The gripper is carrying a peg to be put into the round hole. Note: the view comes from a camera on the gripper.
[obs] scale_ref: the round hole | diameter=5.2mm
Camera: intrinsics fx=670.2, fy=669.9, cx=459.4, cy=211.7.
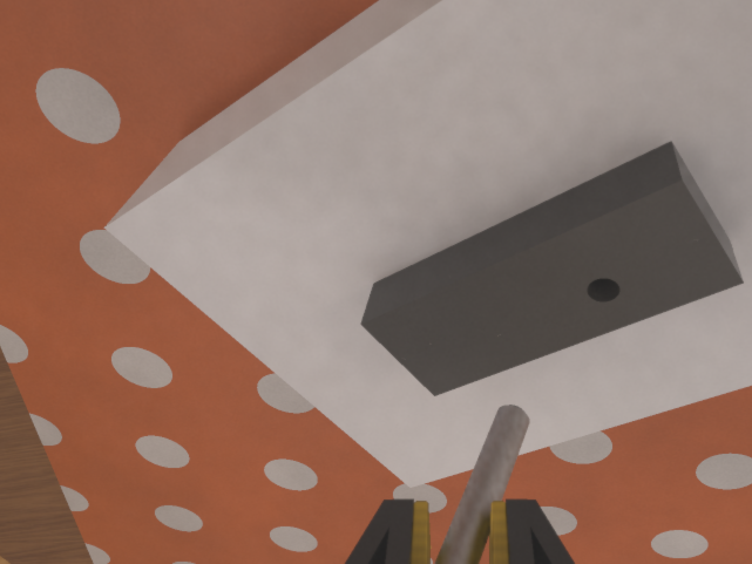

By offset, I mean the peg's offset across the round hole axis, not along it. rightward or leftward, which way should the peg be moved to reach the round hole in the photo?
rightward
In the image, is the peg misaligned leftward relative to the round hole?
Yes
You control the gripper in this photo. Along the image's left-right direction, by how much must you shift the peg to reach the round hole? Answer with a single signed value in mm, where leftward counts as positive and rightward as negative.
-13.3 mm
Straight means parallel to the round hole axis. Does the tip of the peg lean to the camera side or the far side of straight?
It leans to the far side, by 2°.
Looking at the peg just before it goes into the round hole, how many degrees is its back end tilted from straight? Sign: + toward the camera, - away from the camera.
+2°
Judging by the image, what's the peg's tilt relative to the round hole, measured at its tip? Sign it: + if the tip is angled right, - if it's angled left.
15°
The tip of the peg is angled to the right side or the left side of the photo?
It is angled to the right side.
